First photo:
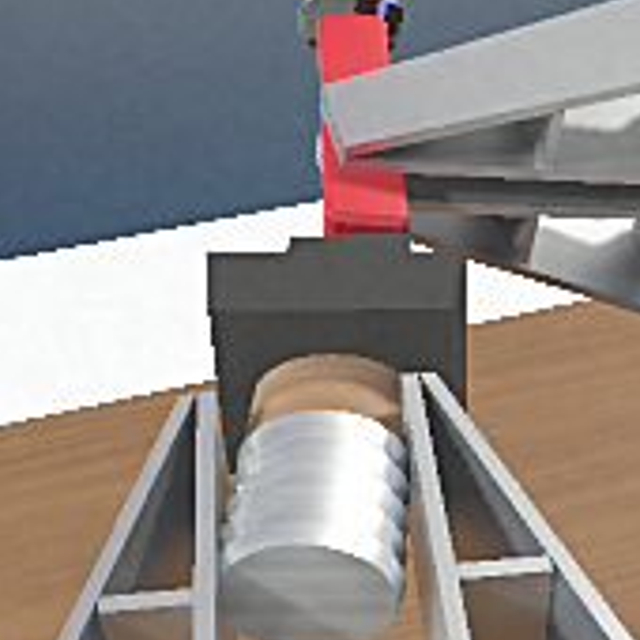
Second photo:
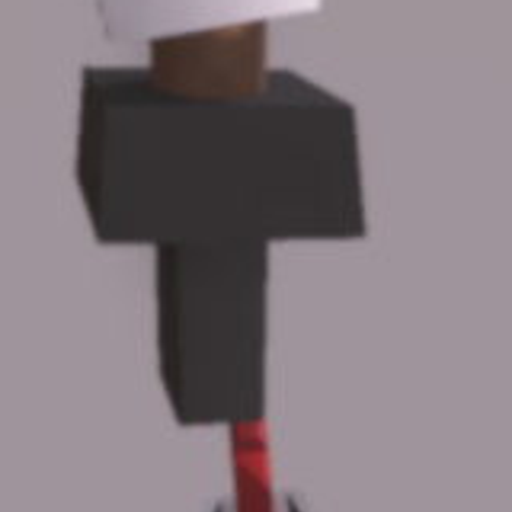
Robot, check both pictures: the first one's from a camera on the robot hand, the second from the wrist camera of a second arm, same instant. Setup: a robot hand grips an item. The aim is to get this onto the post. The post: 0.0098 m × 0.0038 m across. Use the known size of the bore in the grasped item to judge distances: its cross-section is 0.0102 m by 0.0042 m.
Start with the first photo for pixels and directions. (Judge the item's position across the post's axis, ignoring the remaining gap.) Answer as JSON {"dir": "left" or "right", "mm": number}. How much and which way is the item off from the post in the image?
{"dir": "left", "mm": 2}

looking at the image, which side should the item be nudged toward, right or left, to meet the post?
right

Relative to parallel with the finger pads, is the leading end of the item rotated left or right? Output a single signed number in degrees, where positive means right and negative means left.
+8

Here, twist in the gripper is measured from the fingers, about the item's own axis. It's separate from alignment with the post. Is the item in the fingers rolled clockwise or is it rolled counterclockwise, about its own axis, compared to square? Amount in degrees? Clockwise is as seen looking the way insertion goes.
Clockwise, 1°

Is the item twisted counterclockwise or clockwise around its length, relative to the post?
Counterclockwise

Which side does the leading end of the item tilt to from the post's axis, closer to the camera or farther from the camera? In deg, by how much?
Farther, 7°

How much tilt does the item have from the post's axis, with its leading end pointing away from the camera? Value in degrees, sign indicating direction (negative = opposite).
+7

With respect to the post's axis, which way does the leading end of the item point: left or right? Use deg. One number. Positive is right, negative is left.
+5

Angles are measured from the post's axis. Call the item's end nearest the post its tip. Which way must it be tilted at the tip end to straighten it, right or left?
left

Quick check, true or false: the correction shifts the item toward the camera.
True

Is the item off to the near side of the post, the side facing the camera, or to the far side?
far
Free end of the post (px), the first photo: (367, 231)
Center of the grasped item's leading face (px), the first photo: (352, 266)
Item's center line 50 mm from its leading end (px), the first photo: (315, 530)
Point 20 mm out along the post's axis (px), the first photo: (374, 332)
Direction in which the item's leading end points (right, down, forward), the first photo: [0.06, -0.60, 0.80]
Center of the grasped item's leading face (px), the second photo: (209, 397)
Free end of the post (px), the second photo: (247, 418)
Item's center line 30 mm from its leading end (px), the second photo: (207, 64)
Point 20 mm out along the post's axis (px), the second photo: (229, 219)
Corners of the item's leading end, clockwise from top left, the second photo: (157, 373), (236, 369), (265, 423), (177, 428)
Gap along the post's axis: 2 mm
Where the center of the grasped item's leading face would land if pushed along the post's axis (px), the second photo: (211, 414)
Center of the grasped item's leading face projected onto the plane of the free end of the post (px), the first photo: (351, 256)

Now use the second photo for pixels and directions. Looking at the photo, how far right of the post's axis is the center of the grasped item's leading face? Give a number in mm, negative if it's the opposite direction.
-4

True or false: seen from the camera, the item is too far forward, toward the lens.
False

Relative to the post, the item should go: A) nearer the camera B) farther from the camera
A
